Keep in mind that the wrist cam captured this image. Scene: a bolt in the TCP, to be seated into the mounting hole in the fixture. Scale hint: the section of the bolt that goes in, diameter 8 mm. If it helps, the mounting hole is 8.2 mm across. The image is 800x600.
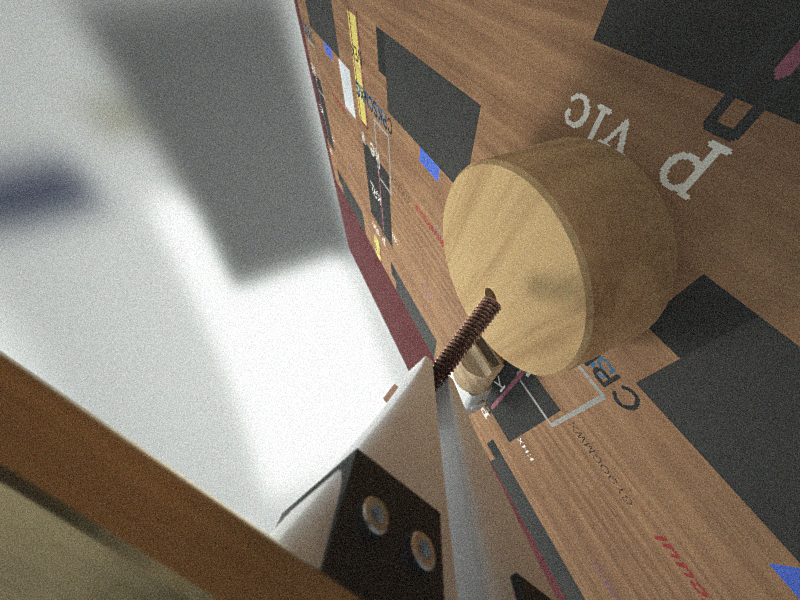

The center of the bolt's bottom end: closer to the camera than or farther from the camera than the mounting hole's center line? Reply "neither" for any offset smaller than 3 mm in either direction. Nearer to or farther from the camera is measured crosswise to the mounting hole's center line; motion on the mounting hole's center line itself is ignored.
Closer
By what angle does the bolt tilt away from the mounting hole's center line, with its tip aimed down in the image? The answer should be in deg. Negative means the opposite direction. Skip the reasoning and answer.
-28
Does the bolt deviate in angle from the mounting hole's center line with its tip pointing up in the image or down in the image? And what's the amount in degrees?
Up, 28°
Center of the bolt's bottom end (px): [492, 302]
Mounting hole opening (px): [490, 296]
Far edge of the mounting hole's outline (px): [486, 298]
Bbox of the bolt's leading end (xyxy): [483, 295, 501, 309]
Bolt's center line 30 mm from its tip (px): [442, 367]
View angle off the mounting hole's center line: 62°
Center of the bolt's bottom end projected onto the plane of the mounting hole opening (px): [513, 294]
